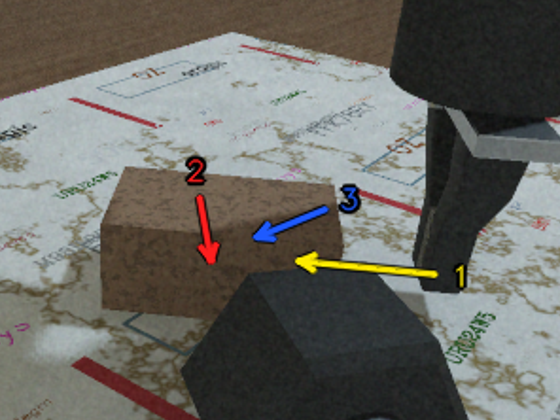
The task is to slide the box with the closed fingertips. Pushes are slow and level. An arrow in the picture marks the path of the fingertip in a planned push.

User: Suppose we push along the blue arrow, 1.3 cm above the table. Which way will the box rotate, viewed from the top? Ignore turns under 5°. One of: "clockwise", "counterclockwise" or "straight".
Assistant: clockwise
